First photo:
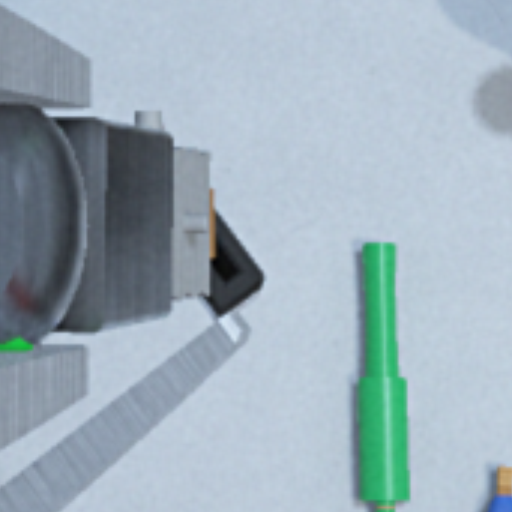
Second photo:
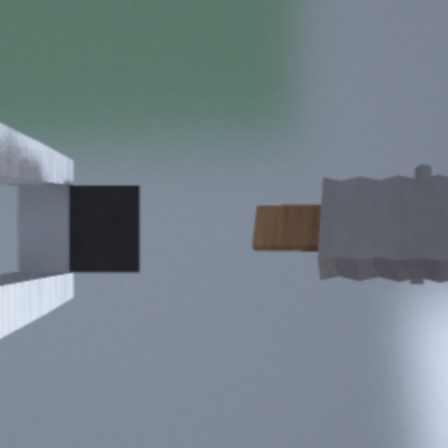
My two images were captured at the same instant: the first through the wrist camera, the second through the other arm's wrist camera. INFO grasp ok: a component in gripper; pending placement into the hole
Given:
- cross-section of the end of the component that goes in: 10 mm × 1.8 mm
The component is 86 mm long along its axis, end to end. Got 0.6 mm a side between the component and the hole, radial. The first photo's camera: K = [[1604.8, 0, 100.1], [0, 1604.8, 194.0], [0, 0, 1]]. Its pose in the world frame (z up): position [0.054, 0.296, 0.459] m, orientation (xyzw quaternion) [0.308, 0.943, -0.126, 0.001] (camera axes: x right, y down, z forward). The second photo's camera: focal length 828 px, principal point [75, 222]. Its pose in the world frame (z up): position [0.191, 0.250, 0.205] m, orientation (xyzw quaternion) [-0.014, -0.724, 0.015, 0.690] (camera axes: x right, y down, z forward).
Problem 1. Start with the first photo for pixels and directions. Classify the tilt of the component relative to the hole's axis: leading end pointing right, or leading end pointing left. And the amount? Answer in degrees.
Right, 15 deg
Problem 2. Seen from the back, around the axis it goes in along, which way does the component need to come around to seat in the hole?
Counterclockwise
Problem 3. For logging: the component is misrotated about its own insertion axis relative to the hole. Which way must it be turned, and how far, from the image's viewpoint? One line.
counterclockwise 38 degrees
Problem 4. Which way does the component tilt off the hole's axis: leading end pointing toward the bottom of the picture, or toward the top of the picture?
Up
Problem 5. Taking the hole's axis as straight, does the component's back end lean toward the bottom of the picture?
Yes
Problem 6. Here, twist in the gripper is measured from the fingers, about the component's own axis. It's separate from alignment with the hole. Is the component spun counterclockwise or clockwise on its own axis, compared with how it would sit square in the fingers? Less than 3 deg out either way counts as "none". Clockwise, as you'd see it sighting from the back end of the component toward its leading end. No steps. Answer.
none
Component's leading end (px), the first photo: [208, 222]
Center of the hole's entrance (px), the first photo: [211, 248]
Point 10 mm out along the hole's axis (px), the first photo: [212, 237]
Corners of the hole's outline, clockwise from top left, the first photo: [182, 226], [197, 215], [240, 271], [225, 282]
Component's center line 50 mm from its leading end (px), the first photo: [100, 224]
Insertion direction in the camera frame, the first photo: [0.05, 0.21, 0.98]
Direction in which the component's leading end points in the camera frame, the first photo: [0.31, 0.01, 0.95]
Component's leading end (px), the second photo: [254, 227]
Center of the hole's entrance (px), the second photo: [139, 228]
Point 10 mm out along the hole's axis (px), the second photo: [189, 228]
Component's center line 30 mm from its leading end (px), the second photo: [419, 227]
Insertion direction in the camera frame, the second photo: [-1.00, 0.00, 0.04]
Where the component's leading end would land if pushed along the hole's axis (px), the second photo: [139, 227]
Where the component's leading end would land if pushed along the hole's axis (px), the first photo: [206, 250]
